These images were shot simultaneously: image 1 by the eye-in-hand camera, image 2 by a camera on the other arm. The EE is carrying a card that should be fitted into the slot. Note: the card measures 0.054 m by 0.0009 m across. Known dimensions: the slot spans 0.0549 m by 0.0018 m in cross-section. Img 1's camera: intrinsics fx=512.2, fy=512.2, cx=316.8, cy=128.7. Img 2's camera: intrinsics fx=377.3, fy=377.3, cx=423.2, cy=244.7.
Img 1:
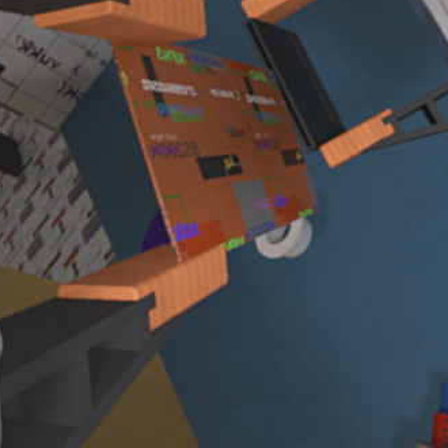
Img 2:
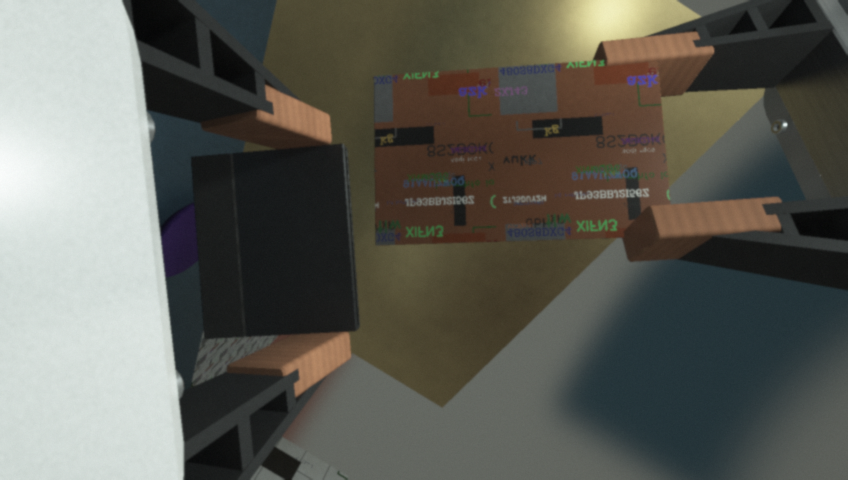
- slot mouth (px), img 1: (278, 83)
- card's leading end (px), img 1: (296, 139)
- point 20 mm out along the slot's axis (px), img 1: (255, 80)
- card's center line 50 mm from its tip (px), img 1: (228, 142)
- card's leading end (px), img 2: (374, 159)
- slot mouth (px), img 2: (352, 237)
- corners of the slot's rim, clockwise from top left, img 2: (345, 151), (347, 152), (358, 322), (357, 323)
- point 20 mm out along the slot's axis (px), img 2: (415, 233)
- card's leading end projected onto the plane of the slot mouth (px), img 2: (347, 161)
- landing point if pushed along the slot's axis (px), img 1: (304, 138)
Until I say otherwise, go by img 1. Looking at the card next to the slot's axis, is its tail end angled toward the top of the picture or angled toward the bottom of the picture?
up
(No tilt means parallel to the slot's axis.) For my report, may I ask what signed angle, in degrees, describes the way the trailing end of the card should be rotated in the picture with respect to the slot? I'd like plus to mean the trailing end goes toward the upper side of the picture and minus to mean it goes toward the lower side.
-2°
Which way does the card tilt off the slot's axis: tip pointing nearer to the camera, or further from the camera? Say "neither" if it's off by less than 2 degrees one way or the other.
neither
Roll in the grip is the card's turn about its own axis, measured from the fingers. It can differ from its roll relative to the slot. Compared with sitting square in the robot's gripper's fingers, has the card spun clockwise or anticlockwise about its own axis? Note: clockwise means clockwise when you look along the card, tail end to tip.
anticlockwise
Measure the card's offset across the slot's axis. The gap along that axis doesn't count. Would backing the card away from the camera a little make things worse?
No
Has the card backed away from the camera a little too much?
No
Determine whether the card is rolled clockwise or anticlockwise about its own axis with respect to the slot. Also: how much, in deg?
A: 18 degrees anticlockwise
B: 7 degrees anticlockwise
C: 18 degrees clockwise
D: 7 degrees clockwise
D
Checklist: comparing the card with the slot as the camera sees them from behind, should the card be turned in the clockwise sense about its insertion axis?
No
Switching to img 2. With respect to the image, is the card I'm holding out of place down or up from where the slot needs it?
up
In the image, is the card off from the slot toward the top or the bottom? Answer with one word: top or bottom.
top
